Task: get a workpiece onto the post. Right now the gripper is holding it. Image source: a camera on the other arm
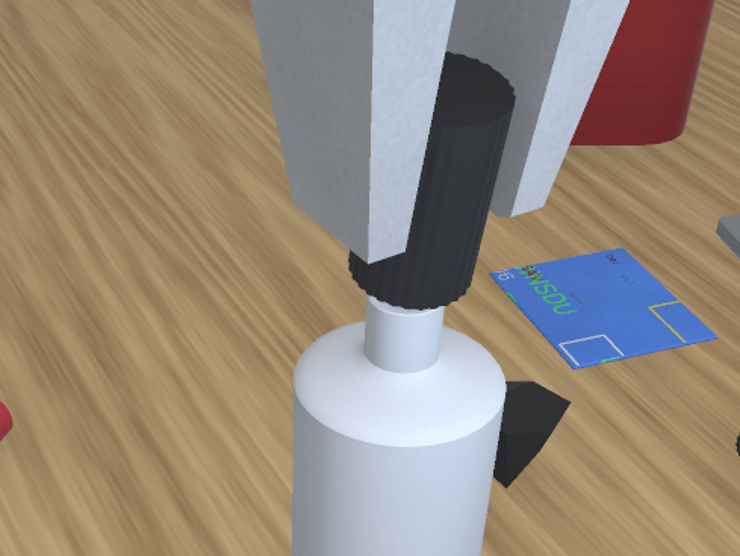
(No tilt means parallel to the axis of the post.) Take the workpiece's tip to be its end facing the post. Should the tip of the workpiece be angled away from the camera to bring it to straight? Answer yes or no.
no
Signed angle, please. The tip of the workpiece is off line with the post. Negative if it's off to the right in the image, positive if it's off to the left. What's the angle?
5°
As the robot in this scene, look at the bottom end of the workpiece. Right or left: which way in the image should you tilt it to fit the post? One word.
right
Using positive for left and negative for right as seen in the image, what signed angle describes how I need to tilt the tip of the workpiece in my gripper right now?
-5°
